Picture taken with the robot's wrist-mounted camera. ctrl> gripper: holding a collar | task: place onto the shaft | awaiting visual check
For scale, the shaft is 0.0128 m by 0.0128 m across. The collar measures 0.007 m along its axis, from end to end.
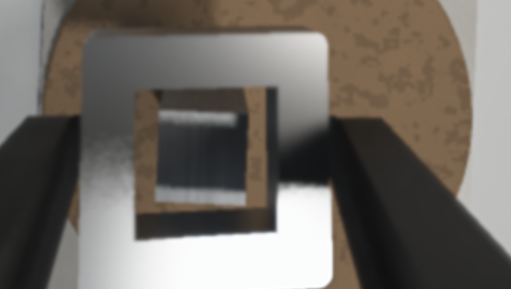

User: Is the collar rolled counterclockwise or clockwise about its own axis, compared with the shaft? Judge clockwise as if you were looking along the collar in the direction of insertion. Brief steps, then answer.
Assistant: Across its leading end, its midline runs from (85, 145) to (311, 137)
Matched to the shaft, that would run from (86, 141) to (311, 142)
So it's rolled about 2° counterclockwise
So: Counterclockwise
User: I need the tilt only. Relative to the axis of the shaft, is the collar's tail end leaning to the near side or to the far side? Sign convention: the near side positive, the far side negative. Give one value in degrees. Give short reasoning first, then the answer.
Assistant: Leading end at (201, 141)
10 mm back along its center line: (210, 171)
If it were straight, that would be at (200, 177)
The difference has a component of 6.4 px to the near side
At about 8.96 px/mm, that's 6.4 / 8.96 = 0.7 mm
Its tail end leans asin(0.7 / 10) = 4° that way, so its leading end points to the far side
So: 4
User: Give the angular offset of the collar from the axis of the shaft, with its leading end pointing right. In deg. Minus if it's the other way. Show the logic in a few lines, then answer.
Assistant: Leading end at (201, 141)
10 mm back along its center line: (210, 171)
If it were straight, that would be at (200, 177)
The difference has a component of 9.7 px right
At about 8.91 px/mm, that's 9.7 / 8.91 = 1.1 mm
Its tail end leans asin(1.1 / 10) = 6° that way, so its leading end points left
So: -6
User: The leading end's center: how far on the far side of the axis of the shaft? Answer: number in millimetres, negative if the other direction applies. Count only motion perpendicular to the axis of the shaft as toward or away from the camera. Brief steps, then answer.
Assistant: Leading end at (201, 141), shaft at (202, 157)
Gap along the axis ≈ 8.1 mm
Pushed straight on, it lands at (201, 118)
Its miss has a component of 39.4 px to the near side
Scale that way ≈ 7.07 px/mm
Offset = 39.4 / 7.07 = 5.6 mm
So: -5.6
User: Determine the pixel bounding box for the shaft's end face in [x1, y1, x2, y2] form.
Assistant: [155, 110, 249, 205]
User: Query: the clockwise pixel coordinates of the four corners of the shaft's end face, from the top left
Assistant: (159, 110), (249, 114), (245, 205), (155, 201)
